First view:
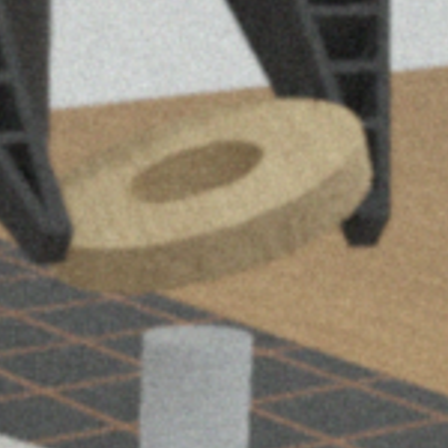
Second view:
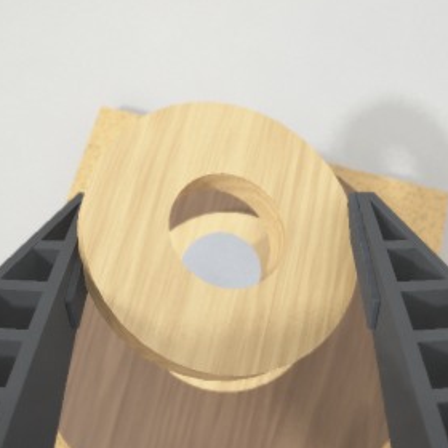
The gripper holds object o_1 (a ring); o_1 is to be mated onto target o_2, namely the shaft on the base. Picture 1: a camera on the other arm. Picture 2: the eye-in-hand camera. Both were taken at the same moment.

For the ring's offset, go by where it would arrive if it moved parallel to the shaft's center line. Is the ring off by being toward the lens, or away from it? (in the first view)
Toward the lens, 2 mm.
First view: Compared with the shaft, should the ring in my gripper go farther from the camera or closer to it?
It should go farther from the camera.
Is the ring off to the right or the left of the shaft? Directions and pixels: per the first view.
It's off to the right.
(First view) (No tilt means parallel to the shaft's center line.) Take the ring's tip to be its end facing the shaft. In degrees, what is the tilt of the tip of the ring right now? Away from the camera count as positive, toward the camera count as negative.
+14°
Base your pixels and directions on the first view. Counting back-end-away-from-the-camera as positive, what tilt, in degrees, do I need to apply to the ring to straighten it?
14 degrees
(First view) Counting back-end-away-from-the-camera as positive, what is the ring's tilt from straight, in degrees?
-14 degrees
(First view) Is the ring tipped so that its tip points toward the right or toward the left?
Its tip points toward the right.
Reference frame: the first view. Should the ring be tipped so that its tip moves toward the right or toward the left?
Its tip should move toward the left.
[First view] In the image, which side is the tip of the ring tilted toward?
Right
